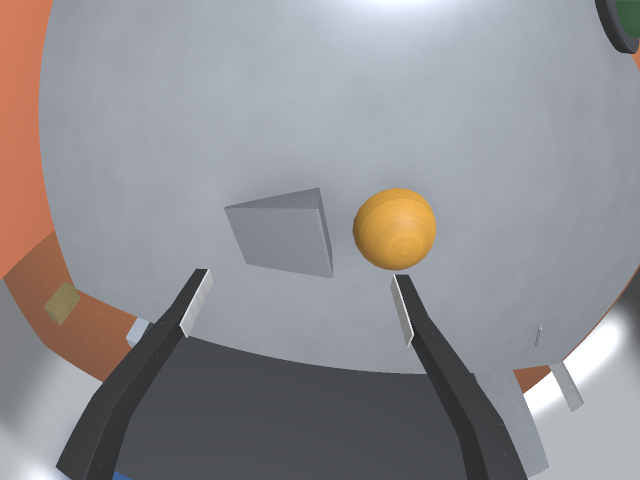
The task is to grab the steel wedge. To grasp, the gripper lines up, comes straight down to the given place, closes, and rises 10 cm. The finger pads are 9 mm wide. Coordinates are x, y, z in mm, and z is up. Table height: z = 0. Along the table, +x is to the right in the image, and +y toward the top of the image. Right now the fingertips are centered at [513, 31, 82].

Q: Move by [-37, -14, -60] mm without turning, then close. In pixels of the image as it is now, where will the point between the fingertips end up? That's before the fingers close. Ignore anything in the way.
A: [257, 240]

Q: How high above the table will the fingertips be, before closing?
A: 22 mm

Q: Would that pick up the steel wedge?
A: No
